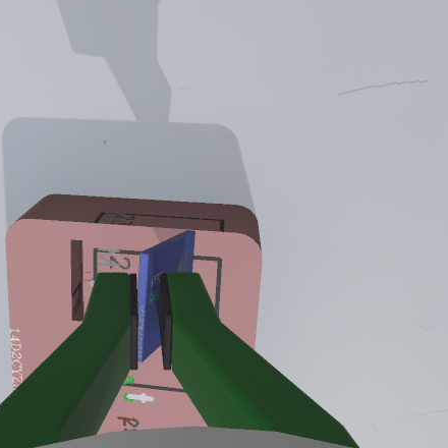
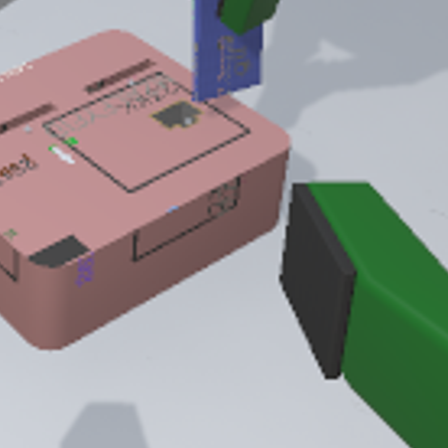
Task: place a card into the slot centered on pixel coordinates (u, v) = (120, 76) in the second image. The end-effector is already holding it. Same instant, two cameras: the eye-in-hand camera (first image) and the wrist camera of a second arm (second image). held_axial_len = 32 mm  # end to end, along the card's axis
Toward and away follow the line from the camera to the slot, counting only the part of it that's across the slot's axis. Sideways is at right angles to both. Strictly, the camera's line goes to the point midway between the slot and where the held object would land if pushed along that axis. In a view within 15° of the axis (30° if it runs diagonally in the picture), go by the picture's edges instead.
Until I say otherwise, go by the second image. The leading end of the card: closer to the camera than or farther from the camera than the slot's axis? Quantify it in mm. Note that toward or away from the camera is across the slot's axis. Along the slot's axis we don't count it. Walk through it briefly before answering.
The second image: leading end at [227, 92], slot at [120, 76]
The first image: leading end at [188, 275], slot at [77, 281]
Let g be the gap along the axis, d the offset away from the second image's camera, and s the offset to the right in the second image
s ≈ 29.6 mm
In the second image it looks -2.5 mm out along the axis: 0.83 g + 0.56 d - 0.03 s = -2.5
In the first image it looks 23.7 mm across the axis (right is positive): -0.96 d + 0.27 s = 23.7
Solving: g = 9.1 mm, d = -16.4 mm
=> 16.4 mm closer
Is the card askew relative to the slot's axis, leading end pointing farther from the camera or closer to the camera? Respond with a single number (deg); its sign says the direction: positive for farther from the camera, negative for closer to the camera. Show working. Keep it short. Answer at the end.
If it were straight, the card would be seen about 56° from end-on
It's seen about 72° from end-on
Its tail end leans 72 - 56 = 16° farther from the camera, so its leading end points closer to the camera
=> -16
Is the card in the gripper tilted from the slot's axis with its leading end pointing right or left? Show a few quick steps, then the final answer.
Leading end at [227, 92]
10 mm back along its center line: [228, 56]
If it were straight, that would be at [231, 61]
The difference has a component of 3.1 px left
At about 3.88 px/mm, that's 3.1 / 3.88 = 0.8 mm
Its tail end leans asin(0.8 / 10) = 5° that way, so its leading end points right
=> right
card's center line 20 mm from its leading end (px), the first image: [161, 294]
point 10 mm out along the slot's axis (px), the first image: [68, 296]
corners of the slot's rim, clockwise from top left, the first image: [70, 239], [83, 240], [84, 321], [71, 320]
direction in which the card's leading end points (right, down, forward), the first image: [0.42, -0.11, 0.90]
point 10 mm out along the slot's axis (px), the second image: [121, 46]
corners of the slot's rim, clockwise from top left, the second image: [81, 88], [148, 58], [157, 64], [90, 94]
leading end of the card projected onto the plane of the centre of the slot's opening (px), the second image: [224, 119]
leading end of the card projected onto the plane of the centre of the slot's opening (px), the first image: [191, 262]
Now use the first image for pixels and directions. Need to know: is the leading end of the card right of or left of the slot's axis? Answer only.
right
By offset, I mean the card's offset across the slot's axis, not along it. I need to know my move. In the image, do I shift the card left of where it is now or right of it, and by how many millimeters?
Left of it, 27.5 mm
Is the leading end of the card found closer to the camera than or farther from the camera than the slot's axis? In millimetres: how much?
19.6 mm closer
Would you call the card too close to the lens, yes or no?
Yes
